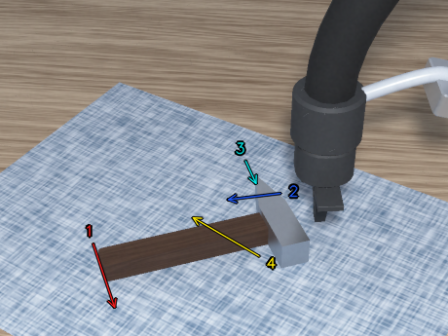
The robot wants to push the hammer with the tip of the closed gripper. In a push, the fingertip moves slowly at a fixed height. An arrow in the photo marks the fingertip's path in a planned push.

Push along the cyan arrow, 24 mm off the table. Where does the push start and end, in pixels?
From [245, 160] to [256, 183]

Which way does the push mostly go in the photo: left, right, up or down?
down

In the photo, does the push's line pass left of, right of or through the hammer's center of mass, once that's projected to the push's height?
Through it

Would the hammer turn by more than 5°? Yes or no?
No
